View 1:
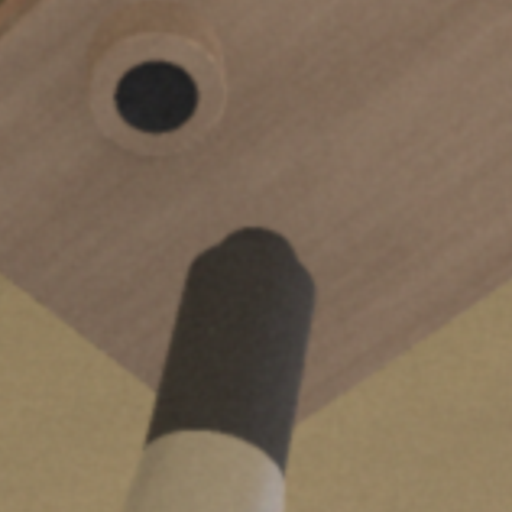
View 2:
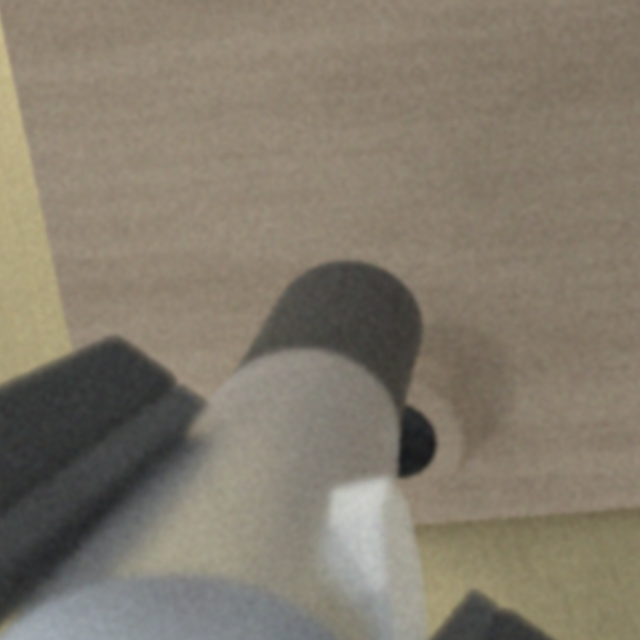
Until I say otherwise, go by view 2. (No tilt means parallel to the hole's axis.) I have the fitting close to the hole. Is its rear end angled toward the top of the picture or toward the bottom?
Bottom
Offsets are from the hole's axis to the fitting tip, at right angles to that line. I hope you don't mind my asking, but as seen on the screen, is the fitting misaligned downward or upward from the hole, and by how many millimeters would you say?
Upward, 18.0 mm
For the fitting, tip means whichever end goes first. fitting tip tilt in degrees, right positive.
-14
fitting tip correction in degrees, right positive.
14
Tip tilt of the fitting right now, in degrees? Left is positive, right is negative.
+14°
